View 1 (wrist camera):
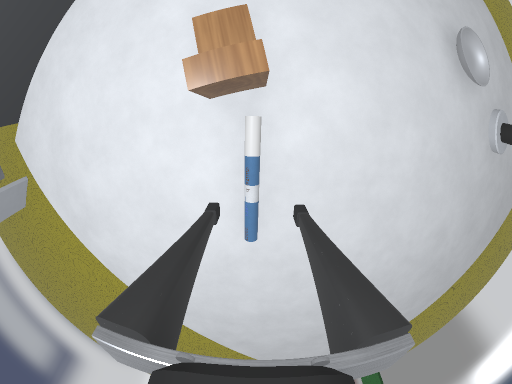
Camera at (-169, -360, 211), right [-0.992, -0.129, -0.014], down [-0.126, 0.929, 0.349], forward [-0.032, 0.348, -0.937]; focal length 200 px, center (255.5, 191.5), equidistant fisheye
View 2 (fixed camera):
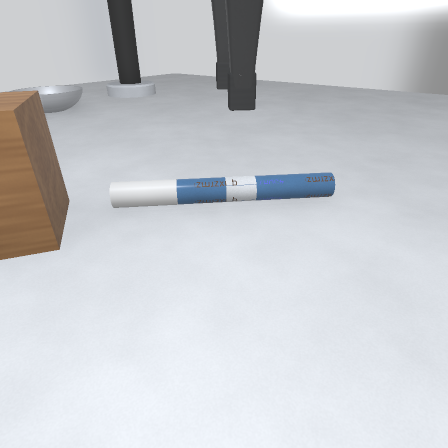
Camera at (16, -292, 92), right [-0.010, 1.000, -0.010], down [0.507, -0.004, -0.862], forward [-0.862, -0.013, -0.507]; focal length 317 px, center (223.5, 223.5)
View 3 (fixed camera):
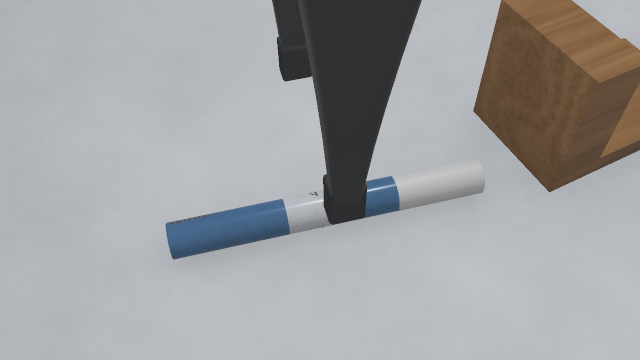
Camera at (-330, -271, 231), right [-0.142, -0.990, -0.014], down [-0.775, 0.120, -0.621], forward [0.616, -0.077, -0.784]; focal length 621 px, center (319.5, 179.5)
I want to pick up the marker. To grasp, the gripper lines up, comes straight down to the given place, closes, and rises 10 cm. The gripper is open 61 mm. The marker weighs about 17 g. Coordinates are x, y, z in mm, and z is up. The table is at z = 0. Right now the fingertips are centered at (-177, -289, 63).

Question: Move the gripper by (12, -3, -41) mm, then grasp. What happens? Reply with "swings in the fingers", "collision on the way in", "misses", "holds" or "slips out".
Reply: misses
